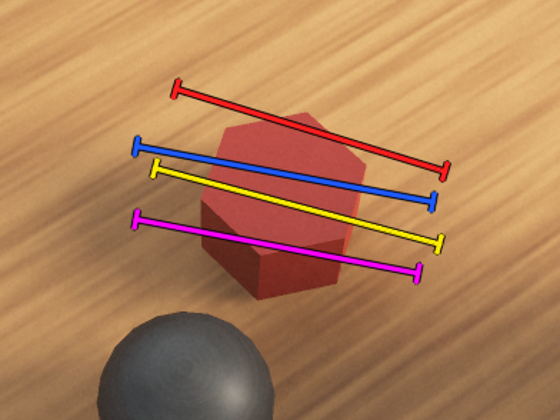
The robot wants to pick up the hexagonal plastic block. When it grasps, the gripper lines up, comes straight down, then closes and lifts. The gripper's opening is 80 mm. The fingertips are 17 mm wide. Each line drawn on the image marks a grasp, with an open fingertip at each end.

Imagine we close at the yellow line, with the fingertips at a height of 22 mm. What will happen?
It's held firmly, and lifts cleanly.
